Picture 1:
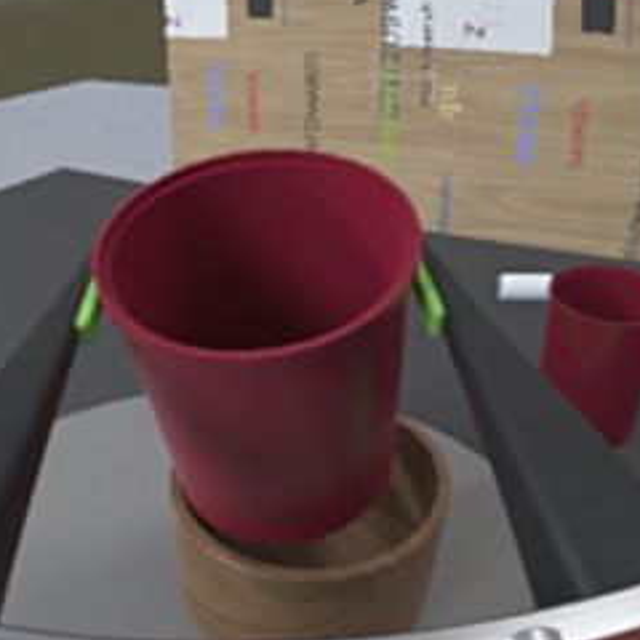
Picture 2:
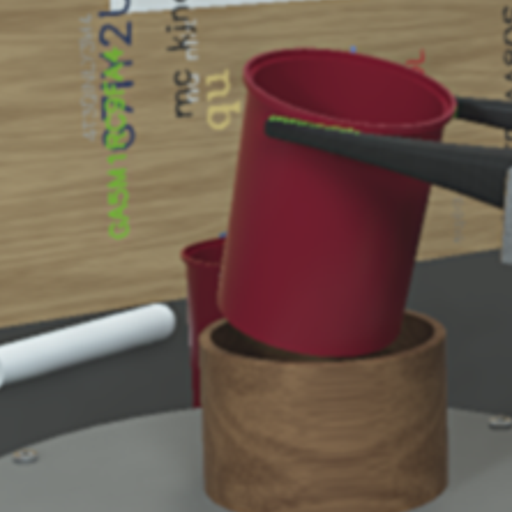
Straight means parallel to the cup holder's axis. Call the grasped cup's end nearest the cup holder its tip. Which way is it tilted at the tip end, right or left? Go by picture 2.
left
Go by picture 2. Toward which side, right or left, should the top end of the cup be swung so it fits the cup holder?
left
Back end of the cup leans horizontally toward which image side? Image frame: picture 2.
Right
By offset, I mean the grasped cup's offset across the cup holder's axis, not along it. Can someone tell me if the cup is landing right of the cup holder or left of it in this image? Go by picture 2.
It's landing left of it.
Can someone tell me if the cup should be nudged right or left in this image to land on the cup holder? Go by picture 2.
It should be nudged right.
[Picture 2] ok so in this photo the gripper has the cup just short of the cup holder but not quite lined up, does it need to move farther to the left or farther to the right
farther to the right
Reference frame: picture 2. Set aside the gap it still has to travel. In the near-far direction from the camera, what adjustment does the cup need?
Move it farther from the camera.
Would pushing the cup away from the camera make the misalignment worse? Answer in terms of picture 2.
No
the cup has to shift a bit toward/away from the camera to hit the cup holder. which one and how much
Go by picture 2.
away, 4.6 mm
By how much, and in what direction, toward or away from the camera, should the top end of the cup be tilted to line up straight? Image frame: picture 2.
12° away from the camera
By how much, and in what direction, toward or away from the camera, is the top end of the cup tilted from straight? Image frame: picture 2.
12° toward the camera
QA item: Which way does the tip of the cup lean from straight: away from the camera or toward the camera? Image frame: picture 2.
The tip leans 12° away from the camera.
